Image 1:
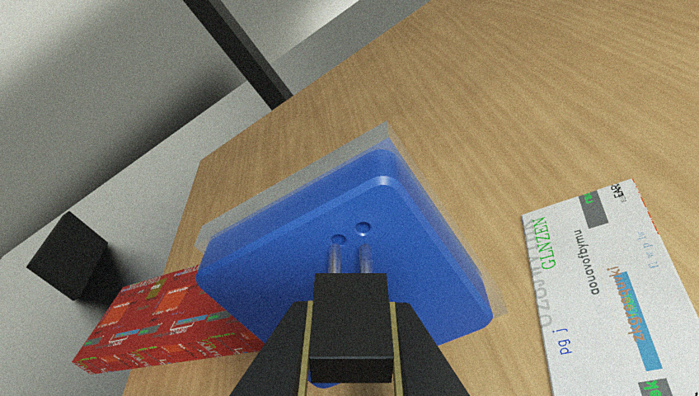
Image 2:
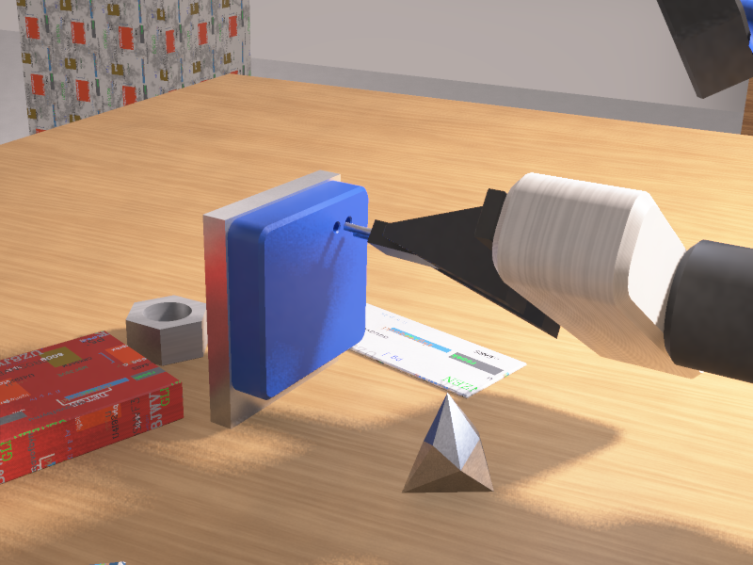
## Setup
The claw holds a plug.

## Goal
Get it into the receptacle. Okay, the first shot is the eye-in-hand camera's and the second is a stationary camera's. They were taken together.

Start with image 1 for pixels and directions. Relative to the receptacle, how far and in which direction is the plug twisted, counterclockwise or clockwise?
It's twisted 33° clockwise.
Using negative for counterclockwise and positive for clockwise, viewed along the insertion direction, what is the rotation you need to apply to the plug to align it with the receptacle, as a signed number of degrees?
-33°
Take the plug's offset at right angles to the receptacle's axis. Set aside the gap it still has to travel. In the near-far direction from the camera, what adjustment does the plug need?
Move it nearer the camera.
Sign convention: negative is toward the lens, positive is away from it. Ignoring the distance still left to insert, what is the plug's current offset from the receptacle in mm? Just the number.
1.1
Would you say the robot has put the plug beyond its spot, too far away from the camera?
Yes
